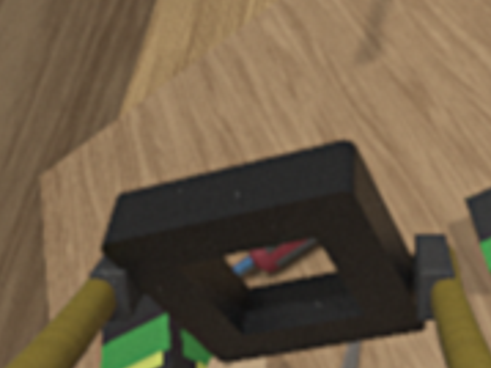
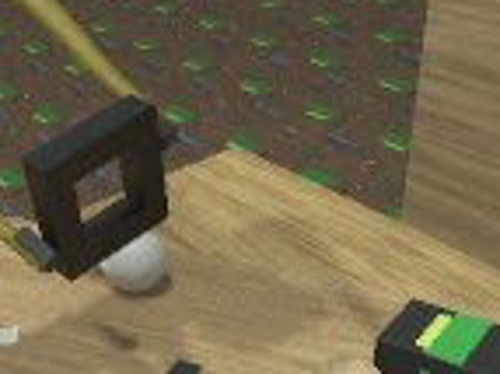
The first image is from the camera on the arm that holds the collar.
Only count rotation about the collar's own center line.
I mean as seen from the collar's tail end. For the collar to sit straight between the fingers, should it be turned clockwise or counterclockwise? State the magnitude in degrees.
clockwise, 19°
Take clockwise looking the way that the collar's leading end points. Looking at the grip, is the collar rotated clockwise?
no
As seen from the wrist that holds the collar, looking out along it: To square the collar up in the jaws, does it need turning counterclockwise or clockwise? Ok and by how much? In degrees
clockwise, 19°
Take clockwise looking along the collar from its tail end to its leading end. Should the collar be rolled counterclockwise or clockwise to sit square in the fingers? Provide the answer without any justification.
clockwise
